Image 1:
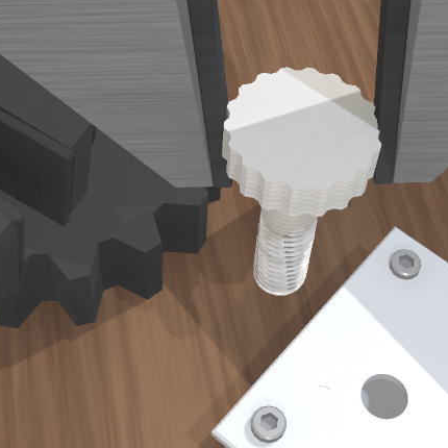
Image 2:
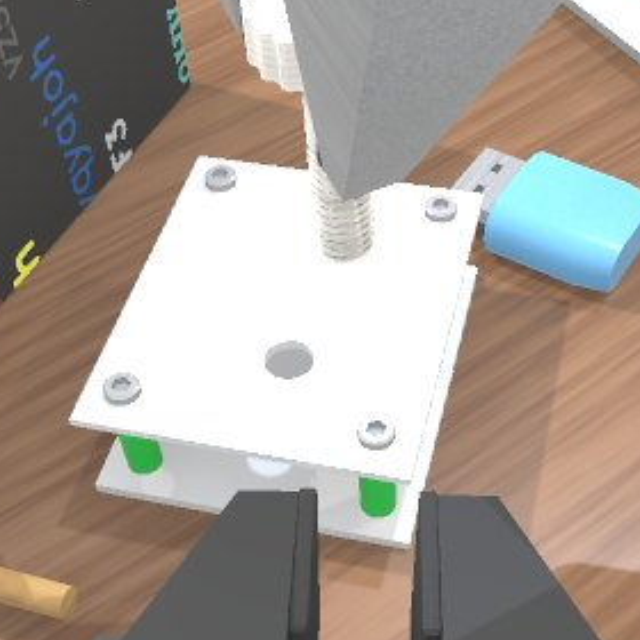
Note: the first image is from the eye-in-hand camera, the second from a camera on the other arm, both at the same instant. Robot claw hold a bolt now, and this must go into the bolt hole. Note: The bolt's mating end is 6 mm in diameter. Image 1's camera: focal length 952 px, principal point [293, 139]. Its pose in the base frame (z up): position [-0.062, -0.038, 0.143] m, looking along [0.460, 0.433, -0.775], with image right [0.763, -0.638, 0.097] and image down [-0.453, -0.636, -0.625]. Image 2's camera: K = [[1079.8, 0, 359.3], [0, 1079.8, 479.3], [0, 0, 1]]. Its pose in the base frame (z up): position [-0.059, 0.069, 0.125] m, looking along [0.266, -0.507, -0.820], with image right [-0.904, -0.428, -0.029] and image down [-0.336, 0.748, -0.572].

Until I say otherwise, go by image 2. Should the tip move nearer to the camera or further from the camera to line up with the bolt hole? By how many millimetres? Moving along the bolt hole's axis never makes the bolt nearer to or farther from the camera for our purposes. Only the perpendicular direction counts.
Further, 16.4 mm
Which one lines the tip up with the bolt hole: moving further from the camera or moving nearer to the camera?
Further
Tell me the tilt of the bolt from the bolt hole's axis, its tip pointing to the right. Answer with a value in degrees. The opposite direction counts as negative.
0.0
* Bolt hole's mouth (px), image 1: [384, 396]
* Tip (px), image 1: [279, 273]
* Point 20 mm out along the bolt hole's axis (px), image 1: [411, 329]
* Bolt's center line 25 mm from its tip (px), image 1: [302, 131]
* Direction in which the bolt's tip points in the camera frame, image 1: [-0.10, 0.62, 0.77]
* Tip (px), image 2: [345, 244]
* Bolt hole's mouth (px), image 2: [289, 359]
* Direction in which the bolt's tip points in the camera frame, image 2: [0.03, 0.57, 0.82]
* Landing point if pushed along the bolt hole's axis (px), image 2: [356, 453]
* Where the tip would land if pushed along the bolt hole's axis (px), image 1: [258, 401]
